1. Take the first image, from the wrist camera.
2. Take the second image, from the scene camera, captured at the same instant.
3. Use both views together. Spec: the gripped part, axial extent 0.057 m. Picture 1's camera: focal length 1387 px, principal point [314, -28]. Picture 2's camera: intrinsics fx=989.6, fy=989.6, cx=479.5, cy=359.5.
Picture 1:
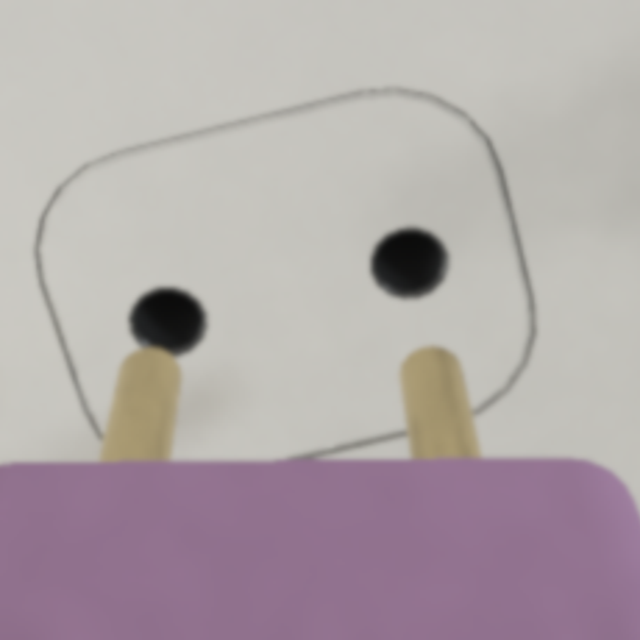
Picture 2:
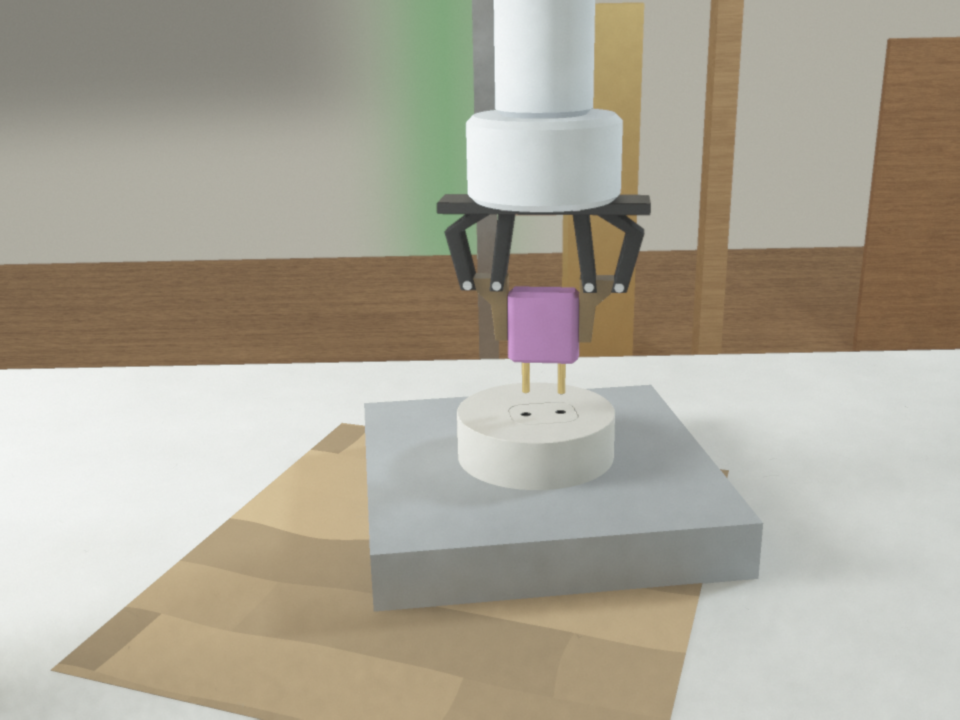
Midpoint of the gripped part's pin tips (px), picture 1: [290, 371]
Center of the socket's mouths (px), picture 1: [288, 293]
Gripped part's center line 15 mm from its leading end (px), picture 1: [291, 512]
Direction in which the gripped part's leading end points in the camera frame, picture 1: [-0.02, -0.26, 0.96]
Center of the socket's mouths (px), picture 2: [543, 413]
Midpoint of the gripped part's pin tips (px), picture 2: [543, 392]
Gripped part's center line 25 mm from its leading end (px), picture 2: [543, 348]
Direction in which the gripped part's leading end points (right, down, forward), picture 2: [0.02, 0.94, 0.34]
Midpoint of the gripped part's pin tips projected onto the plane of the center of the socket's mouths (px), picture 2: [543, 412]
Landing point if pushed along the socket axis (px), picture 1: [290, 288]
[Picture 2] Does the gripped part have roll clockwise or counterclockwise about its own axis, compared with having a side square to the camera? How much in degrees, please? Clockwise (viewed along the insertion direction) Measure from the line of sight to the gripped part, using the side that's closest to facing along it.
Clockwise, 4°
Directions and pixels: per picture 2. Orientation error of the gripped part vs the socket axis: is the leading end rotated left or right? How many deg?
0°
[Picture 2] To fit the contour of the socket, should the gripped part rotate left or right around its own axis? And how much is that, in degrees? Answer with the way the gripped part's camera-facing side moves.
Right, 15°
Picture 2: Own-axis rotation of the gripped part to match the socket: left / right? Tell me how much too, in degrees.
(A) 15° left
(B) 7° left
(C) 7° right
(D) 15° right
D
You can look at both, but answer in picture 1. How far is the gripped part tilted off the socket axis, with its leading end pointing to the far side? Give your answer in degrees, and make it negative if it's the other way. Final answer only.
0
